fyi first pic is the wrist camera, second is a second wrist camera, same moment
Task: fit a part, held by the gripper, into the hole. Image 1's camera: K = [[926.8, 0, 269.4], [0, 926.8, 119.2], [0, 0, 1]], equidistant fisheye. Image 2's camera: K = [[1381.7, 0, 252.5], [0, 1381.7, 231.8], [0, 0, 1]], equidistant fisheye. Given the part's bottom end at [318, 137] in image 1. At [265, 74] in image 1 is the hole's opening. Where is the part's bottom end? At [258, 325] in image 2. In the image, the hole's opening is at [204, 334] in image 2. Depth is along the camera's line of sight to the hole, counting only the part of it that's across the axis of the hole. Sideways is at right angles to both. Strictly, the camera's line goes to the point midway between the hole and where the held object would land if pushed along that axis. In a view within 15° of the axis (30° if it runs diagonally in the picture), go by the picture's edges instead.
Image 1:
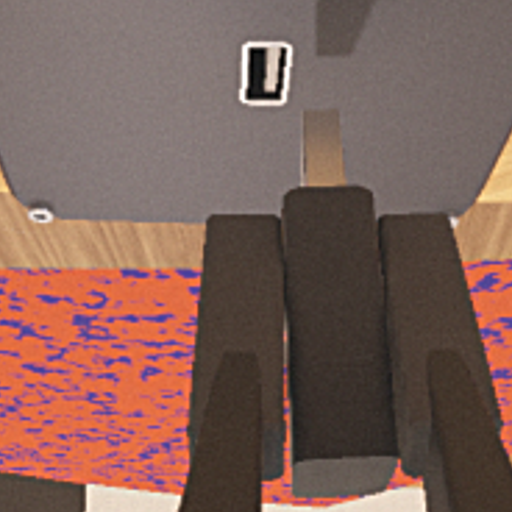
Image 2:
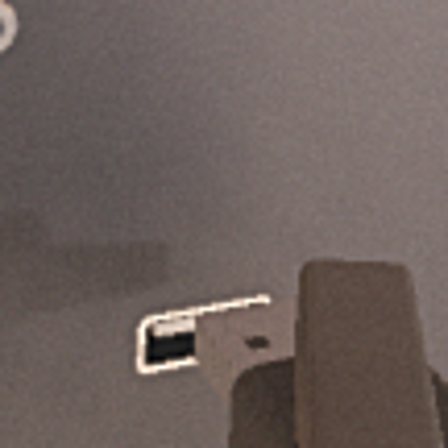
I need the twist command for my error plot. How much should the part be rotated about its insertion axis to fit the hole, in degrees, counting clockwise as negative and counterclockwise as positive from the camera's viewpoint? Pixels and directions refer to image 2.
-3°
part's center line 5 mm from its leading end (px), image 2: [282, 355]
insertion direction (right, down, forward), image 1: [-0.01, -0.84, 0.54]
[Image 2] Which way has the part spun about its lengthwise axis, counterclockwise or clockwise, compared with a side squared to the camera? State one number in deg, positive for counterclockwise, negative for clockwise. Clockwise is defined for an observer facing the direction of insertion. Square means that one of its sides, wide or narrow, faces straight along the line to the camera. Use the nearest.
-34
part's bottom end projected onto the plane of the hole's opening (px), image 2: [210, 273]
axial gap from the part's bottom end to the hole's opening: 9.5 mm
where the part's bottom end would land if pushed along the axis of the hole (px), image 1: [316, 75]
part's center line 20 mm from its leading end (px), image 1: [329, 280]
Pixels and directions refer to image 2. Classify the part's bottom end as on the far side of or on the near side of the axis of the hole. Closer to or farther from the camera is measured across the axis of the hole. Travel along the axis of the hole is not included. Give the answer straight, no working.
near side
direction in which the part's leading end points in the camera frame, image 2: [-0.39, -0.45, 0.80]
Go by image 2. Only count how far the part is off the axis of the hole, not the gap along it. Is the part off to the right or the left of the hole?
It's off to the right.
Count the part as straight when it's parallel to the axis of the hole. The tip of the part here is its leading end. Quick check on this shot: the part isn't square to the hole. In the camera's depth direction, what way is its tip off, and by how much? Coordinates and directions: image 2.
Away from the camera, 4°
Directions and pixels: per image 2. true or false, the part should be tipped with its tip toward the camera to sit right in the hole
true
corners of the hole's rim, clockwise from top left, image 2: [145, 322], [266, 300], [260, 344], [142, 368]
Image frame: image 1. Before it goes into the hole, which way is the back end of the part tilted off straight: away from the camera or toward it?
The back end is tilted 4° toward the camera.
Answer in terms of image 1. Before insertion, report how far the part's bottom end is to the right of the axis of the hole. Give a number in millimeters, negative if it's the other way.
6.6
